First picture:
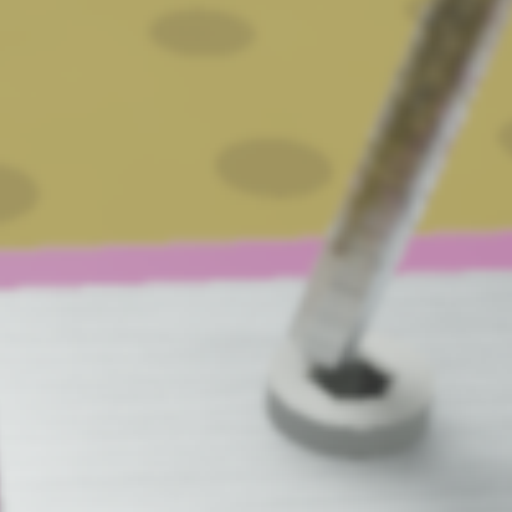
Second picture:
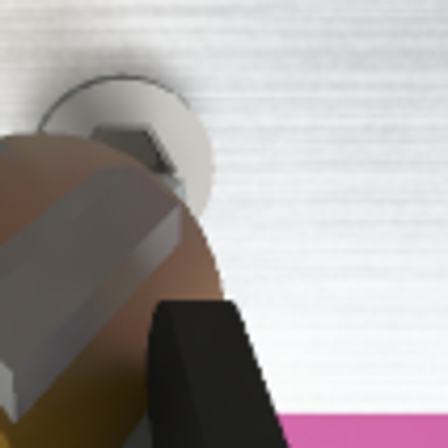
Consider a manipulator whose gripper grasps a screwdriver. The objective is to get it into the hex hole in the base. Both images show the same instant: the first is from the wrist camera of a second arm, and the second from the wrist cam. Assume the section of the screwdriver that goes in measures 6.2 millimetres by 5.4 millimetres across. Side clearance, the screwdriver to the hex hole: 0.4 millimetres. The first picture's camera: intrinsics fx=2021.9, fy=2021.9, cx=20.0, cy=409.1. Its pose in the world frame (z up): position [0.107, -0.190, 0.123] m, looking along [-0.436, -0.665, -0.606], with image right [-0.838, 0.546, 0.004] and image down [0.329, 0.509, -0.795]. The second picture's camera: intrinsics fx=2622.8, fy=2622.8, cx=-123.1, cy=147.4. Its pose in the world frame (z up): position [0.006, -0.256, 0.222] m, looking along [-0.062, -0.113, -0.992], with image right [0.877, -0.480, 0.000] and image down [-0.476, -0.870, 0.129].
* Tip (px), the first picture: (318, 350)
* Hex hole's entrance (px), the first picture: (351, 375)
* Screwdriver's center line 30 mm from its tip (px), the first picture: (456, 34)
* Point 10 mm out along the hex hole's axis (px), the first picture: (363, 275)
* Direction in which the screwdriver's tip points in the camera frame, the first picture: [-0.27, 0.79, 0.56]
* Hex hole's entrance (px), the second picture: (123, 170)
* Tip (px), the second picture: (154, 205)
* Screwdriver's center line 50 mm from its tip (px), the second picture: (14, 340)
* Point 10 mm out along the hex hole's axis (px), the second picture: (136, 189)
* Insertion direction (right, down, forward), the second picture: [0.00, -0.13, 0.99]
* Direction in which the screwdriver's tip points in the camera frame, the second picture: [0.27, -0.14, 0.95]
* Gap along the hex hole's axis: 0.8 mm
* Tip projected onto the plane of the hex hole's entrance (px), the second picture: (153, 203)
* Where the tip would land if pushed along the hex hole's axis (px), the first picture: (317, 358)
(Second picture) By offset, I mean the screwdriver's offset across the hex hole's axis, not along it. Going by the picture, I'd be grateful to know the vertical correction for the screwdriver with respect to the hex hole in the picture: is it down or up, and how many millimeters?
Up, 2.6 mm
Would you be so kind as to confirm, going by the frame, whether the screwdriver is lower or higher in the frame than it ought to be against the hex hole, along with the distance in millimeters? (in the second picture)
Lower, 2.6 mm
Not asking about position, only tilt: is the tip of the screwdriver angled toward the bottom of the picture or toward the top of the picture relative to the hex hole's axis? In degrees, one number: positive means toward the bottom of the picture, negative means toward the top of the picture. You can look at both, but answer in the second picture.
-1
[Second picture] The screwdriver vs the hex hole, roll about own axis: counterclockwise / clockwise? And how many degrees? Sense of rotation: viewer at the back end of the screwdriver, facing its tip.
Clockwise, 19°
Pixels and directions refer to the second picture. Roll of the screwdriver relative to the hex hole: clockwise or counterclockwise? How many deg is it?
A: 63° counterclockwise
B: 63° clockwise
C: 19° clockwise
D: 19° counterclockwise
C
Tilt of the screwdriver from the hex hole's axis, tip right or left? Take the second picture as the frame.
Right
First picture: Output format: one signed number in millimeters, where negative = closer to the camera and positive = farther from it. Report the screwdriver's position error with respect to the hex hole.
1.9
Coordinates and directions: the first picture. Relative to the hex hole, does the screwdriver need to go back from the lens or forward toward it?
Forward toward the lens, 1.9 mm.
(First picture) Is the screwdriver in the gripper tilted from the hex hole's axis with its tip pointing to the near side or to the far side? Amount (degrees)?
Near side, 5°
